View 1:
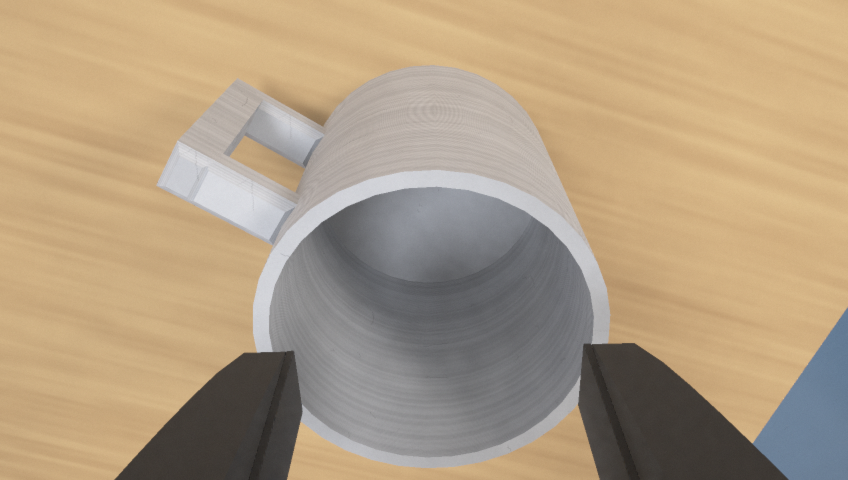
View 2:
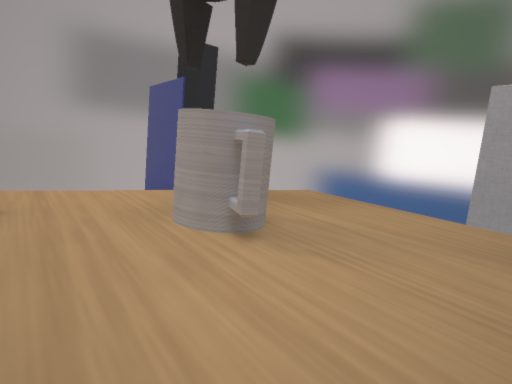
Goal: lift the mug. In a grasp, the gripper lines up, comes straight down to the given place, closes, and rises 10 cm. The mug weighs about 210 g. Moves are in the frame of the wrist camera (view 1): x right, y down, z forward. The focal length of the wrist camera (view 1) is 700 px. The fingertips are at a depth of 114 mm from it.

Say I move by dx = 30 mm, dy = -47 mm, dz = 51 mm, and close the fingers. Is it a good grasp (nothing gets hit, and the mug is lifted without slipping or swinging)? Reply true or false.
false

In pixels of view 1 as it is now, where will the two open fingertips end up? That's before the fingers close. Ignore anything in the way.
(462, 138) and (657, 132)

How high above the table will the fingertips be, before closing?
54 mm
